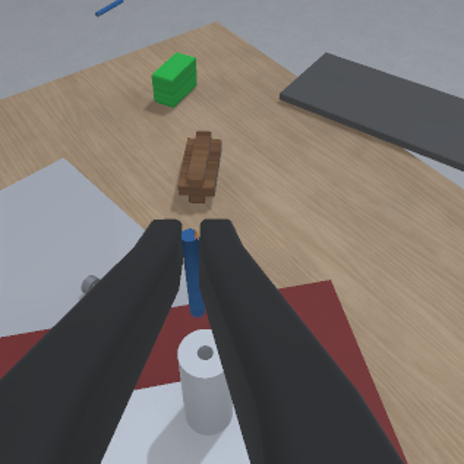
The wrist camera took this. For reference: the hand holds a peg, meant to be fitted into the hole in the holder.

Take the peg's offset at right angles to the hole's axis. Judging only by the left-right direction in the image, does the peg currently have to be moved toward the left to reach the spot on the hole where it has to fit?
No
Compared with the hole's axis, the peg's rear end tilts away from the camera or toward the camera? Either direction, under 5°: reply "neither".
neither
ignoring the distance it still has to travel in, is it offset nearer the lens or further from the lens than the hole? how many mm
nearer the lens, 7.4 mm
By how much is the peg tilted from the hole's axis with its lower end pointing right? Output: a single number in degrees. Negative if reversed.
1
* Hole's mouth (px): (205, 352)
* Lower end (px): (197, 311)
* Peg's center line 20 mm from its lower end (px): (192, 264)
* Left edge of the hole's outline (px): (197, 353)
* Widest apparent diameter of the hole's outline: 16 px
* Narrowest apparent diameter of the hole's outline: 14 px
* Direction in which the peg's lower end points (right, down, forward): [0.04, 0.72, 0.69]
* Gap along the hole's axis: 34.0 mm
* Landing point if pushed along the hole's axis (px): (202, 374)
